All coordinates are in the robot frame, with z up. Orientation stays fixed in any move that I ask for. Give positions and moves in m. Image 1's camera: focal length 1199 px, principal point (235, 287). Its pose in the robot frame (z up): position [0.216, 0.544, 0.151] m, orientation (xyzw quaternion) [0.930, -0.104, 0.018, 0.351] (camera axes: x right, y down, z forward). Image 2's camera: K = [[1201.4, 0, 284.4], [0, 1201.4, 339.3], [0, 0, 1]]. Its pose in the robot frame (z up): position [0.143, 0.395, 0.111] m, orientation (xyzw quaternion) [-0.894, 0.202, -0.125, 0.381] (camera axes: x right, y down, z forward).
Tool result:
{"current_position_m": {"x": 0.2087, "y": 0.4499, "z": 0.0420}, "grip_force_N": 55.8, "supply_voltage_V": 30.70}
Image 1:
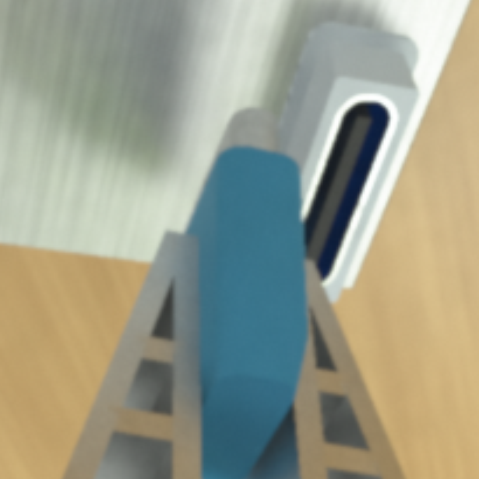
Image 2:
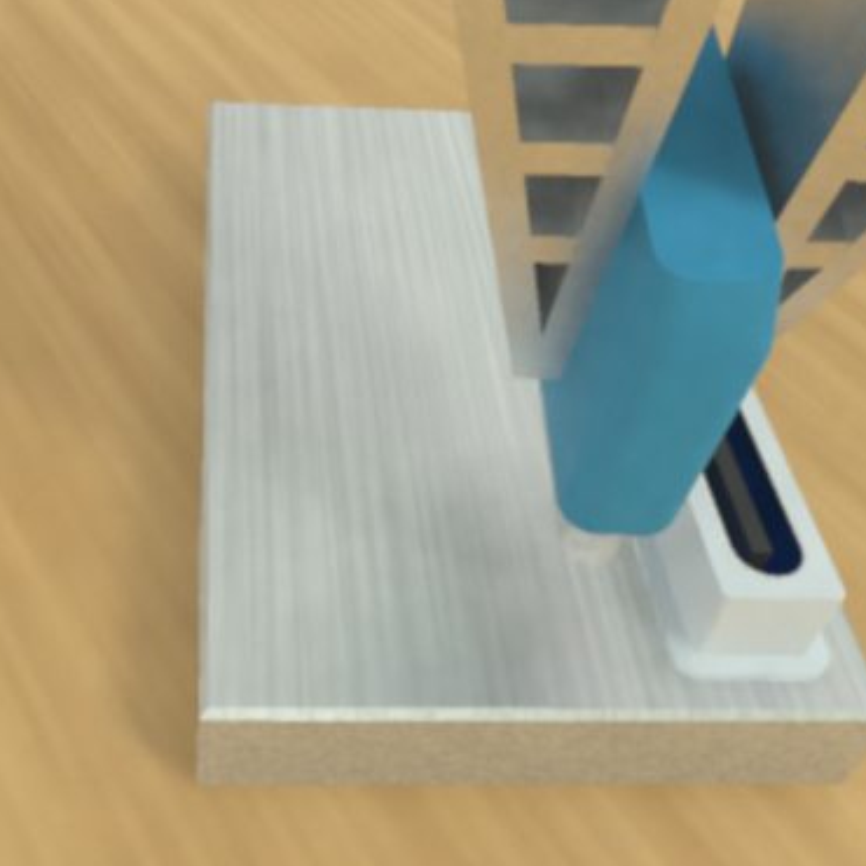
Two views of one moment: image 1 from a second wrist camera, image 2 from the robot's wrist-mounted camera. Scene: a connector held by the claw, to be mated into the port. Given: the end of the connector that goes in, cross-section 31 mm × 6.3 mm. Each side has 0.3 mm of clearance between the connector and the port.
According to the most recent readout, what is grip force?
55.8 N
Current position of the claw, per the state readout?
{"x": 0.2087, "y": 0.4499, "z": 0.0420}
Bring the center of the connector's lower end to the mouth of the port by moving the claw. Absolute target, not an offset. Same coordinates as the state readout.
{"x": 0.2232, "y": 0.4429, "z": 0.0390}
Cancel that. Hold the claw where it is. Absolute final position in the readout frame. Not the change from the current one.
{"x": 0.2087, "y": 0.4499, "z": 0.0420}
